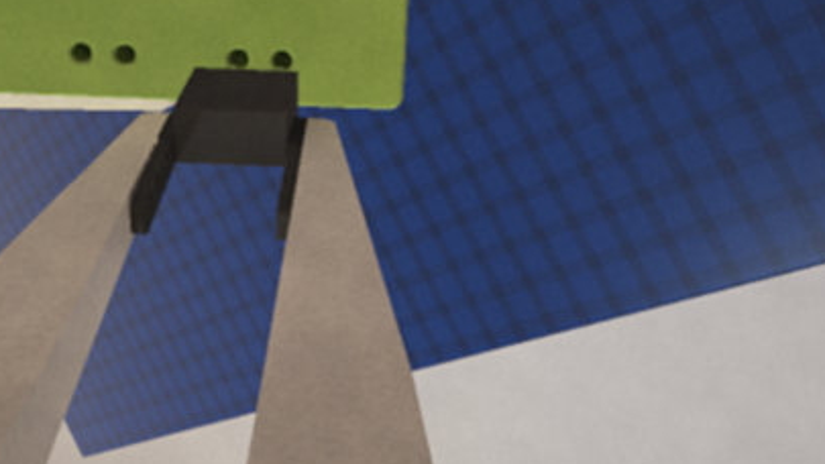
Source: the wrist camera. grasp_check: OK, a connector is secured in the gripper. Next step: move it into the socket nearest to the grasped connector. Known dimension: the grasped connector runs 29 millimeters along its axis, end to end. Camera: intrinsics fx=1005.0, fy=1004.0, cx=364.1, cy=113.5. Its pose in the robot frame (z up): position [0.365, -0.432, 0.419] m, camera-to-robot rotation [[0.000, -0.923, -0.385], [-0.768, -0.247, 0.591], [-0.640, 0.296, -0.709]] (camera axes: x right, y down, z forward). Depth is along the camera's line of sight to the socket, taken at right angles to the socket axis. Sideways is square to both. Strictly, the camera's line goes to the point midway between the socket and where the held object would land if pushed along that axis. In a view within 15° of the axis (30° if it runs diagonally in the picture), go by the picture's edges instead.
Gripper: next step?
It's lined up and straight, so guide it straight in.

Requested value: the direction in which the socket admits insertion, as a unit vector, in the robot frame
[-0.02, 0.63, -0.78]

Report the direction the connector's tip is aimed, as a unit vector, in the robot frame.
[-0.02, 0.63, -0.78]
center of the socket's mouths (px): (260, 60)
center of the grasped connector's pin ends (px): (254, 74)
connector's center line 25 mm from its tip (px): (234, 128)
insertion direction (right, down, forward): [0.02, -0.36, 0.93]
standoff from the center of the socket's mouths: 8.8 mm
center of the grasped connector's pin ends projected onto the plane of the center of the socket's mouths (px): (260, 58)
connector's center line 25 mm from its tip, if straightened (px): (234, 128)
